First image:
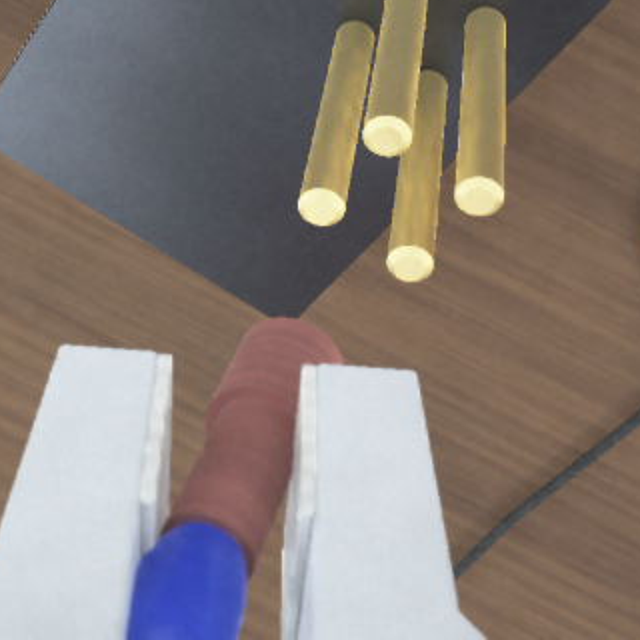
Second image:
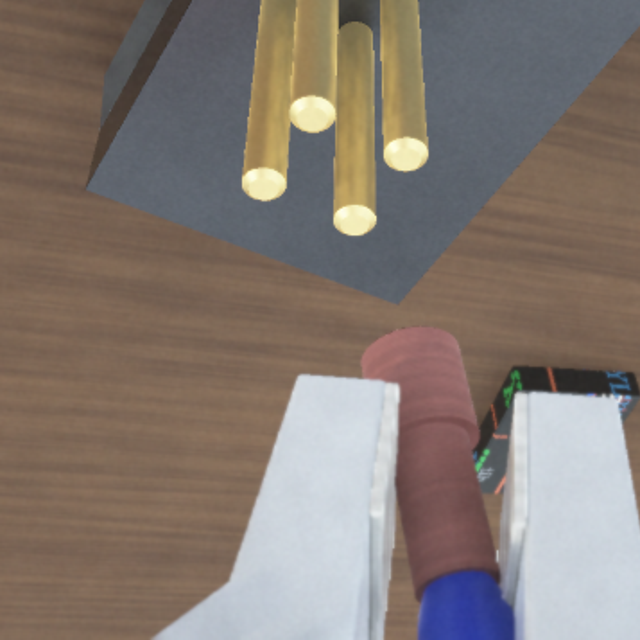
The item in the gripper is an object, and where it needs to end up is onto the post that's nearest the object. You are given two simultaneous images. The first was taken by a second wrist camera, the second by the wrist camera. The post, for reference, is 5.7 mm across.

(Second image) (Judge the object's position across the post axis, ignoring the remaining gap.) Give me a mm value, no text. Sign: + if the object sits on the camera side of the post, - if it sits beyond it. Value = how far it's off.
-3.0

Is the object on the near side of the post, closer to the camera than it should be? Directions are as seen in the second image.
No

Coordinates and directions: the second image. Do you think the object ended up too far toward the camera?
No

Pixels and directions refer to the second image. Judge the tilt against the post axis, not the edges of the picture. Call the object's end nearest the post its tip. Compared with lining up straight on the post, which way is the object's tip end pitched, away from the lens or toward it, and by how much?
Toward the lens, 5°

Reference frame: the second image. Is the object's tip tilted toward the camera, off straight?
Yes.

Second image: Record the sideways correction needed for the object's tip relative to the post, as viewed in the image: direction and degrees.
Right, 8°
